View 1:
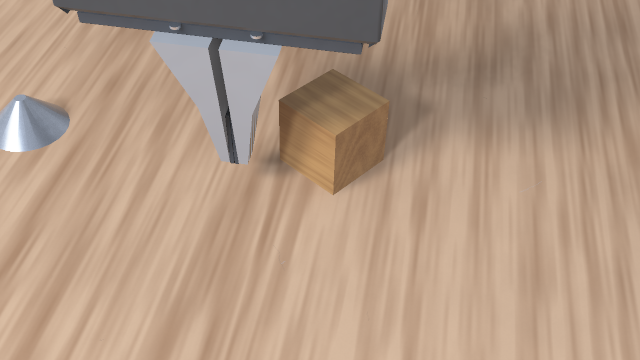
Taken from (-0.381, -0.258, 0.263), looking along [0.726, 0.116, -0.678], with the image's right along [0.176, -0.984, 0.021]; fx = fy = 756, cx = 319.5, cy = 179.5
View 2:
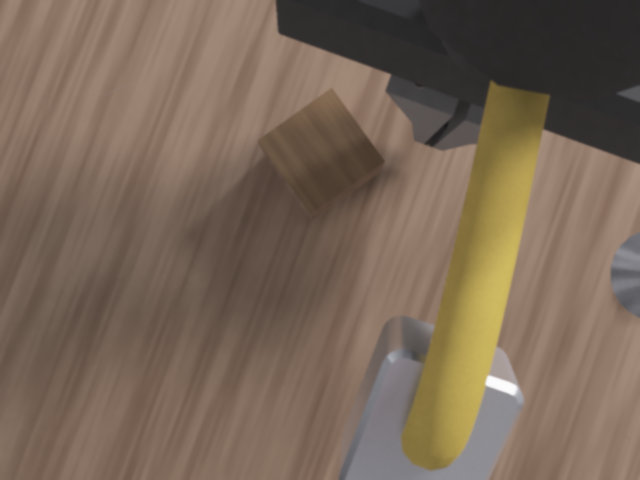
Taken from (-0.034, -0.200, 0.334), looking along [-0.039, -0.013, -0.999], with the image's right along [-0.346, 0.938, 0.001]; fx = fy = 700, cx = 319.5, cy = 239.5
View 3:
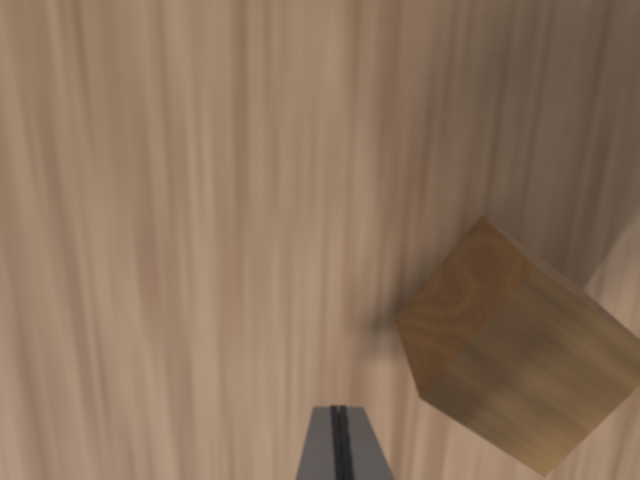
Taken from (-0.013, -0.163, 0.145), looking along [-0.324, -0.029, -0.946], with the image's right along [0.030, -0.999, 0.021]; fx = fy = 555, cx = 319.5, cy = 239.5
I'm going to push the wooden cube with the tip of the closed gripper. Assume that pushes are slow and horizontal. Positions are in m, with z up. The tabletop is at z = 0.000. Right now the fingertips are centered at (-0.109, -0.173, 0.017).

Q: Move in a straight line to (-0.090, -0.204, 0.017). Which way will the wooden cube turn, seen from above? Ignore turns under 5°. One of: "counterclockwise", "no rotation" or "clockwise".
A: no rotation

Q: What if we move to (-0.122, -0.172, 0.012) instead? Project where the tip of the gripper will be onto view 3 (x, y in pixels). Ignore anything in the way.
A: (330, 445)
